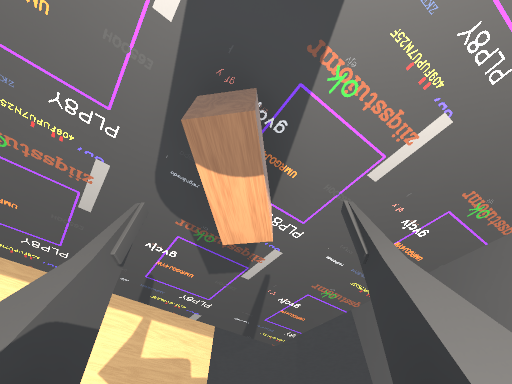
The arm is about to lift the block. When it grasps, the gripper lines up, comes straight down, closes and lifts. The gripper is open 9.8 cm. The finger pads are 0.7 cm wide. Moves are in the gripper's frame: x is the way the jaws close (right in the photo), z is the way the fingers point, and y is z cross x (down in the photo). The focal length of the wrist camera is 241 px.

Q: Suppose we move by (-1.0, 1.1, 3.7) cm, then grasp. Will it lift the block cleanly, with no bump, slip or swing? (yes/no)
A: yes
